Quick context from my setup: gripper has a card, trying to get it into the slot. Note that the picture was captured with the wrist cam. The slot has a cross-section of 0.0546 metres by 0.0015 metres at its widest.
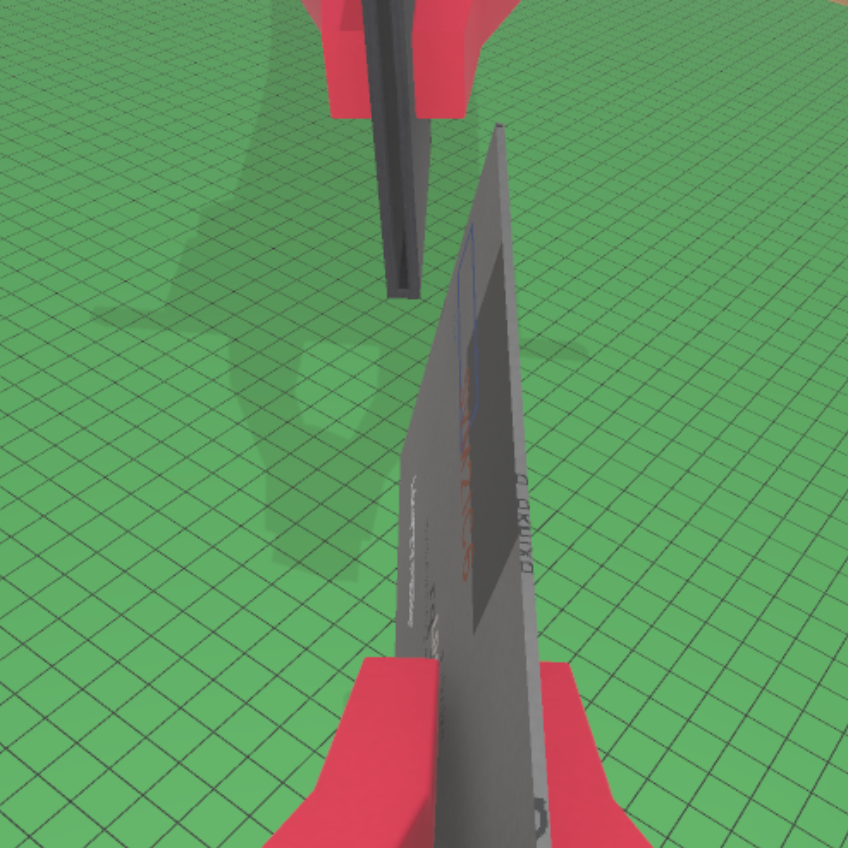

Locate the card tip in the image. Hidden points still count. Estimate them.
(444, 314)
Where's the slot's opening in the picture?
(391, 130)
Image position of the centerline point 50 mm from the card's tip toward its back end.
(446, 705)
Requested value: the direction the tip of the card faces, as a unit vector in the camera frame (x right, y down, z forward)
[-0.01, -0.76, 0.64]
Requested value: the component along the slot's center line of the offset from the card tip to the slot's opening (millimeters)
25.6 mm
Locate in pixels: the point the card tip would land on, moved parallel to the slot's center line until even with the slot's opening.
(451, 178)
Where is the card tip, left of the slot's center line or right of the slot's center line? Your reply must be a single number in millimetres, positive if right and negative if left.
8.2
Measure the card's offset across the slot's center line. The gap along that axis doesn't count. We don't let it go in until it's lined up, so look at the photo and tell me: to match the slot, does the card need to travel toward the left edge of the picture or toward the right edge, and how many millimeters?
Toward the left edge, 8.2 mm
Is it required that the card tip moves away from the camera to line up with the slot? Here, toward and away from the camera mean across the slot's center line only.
No
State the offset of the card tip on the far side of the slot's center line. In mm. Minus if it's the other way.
6.6
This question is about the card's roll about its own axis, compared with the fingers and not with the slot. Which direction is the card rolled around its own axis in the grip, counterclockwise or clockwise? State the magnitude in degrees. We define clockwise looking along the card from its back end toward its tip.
Clockwise, 12°
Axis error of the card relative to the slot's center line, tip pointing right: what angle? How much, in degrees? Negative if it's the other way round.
-2
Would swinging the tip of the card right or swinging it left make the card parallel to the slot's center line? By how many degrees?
Right, 2°
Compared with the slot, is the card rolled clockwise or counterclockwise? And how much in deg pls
Clockwise, 13°
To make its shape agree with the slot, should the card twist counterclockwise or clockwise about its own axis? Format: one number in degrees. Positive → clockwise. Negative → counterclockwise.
-13
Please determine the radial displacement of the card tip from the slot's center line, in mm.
10.5 mm
